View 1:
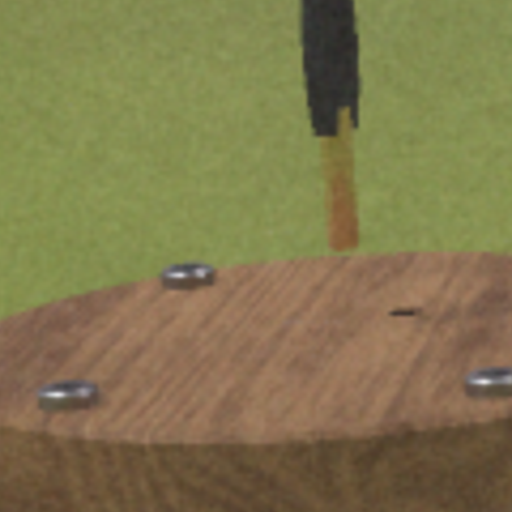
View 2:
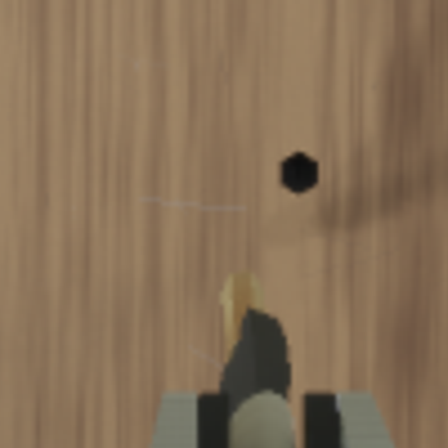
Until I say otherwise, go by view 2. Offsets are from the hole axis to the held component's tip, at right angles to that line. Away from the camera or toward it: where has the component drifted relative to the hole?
Away from it
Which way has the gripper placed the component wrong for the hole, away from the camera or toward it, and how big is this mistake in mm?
Away from the camera, 6.9 mm.
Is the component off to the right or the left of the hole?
It's off to the left.
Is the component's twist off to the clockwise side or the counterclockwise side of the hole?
clockwise
